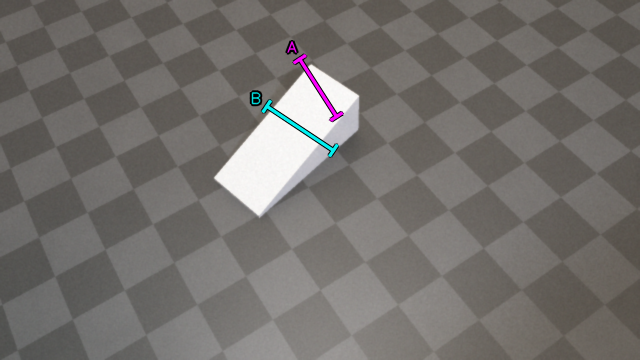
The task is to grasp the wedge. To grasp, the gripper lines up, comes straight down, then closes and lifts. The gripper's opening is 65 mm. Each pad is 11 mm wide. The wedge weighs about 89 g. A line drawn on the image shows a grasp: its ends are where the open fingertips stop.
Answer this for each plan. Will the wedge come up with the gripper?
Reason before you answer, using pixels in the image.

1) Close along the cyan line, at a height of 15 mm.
Open fingertips: (266, 106) and (333, 150)
Way in: clear.
The fingers overlap it by 12 mm from their tips.
Width at the pads: 46 mm
Once gripped, the pads press on it head-on.
Weight: about 89 g
Center of mass: (301, 131), 1 mm horizontally from the middle of where it's gripped
The pads can hold that.
Answer: Yes.
